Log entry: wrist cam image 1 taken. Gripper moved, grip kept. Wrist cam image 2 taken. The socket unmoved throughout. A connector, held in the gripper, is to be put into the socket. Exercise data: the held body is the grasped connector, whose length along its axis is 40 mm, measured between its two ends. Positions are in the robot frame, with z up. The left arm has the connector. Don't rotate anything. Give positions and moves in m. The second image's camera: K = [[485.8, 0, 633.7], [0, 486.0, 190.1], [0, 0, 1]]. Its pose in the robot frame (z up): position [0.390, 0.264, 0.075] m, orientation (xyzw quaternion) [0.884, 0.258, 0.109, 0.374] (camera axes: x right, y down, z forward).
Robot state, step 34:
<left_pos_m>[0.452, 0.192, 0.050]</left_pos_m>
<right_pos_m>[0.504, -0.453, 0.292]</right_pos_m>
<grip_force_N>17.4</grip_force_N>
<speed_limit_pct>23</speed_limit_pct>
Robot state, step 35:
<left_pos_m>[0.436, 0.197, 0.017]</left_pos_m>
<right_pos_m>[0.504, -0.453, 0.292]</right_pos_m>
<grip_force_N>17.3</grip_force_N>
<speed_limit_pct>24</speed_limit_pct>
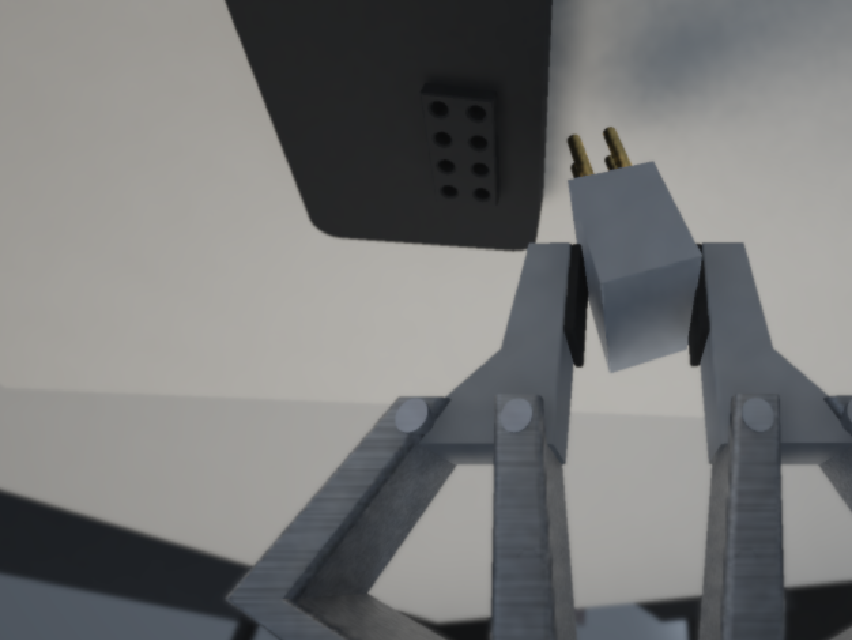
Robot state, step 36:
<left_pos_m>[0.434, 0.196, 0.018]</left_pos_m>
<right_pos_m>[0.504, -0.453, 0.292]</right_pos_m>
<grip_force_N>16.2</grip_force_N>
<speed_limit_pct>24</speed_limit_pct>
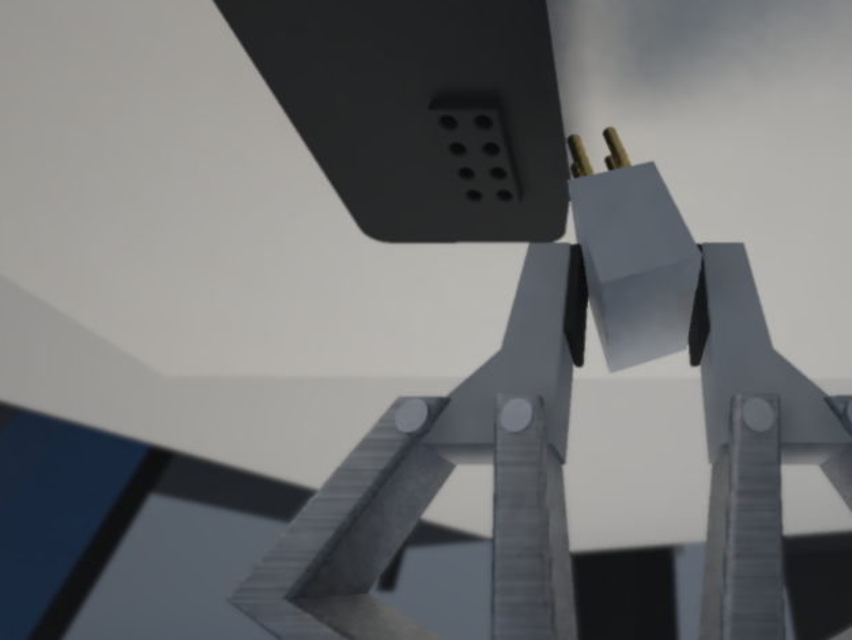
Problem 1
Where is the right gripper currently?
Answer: [0.504, -0.453, 0.292]
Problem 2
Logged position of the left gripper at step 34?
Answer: [0.452, 0.192, 0.050]
